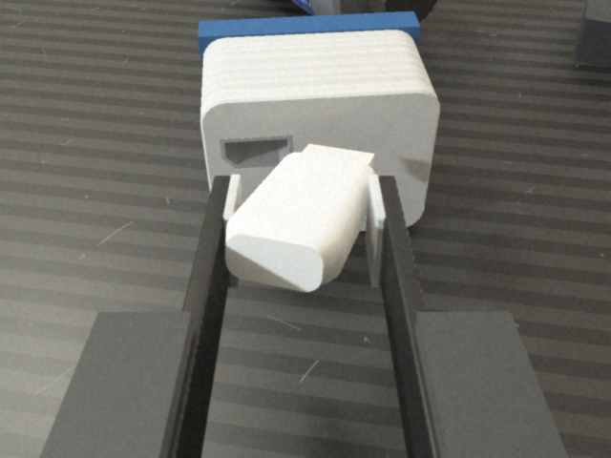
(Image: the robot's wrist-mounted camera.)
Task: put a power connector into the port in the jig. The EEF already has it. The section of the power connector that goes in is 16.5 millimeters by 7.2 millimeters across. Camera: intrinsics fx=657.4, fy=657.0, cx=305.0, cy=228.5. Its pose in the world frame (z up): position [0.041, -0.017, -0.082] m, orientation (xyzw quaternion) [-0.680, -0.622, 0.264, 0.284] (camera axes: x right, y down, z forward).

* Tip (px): (340, 162)
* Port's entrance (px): (257, 152)
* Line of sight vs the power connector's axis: 24°
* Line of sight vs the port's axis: 38°
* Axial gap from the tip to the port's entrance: 14.1 mm
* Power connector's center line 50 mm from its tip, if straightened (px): (372, 323)
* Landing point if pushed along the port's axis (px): (333, 128)
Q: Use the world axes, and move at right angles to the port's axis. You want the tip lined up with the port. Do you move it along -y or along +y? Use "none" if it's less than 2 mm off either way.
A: -y
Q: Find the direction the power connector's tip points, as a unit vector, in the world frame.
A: [-0.89, 0.35, -0.30]
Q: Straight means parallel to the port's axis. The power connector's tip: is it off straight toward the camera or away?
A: Away, by 20°.
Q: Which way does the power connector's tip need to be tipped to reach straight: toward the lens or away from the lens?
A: Toward the lens, by 20°.
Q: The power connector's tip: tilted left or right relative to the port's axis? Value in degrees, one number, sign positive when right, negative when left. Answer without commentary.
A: 19
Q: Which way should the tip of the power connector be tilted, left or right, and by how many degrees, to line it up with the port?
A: Left, 19 degrees
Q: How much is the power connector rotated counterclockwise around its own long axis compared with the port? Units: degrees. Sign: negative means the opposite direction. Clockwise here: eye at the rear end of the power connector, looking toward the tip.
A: -2
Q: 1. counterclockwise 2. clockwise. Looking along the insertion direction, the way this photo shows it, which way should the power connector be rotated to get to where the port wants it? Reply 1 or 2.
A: 1
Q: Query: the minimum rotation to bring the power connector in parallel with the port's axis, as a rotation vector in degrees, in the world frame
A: [0, 18, 21]
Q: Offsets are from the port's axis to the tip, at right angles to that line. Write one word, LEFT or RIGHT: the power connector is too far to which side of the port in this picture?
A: RIGHT
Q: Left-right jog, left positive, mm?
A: 20.9 mm
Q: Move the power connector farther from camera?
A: Yes
